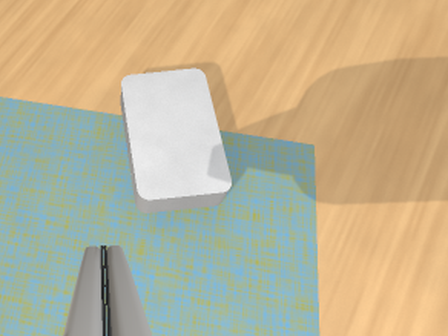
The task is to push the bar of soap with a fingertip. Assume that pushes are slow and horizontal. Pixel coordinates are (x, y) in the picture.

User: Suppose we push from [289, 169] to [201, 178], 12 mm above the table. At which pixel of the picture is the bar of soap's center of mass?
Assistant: [171, 138]

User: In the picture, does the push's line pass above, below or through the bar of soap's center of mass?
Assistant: Below it

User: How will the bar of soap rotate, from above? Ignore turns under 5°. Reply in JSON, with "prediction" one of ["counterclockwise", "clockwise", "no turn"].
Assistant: {"prediction": "clockwise"}
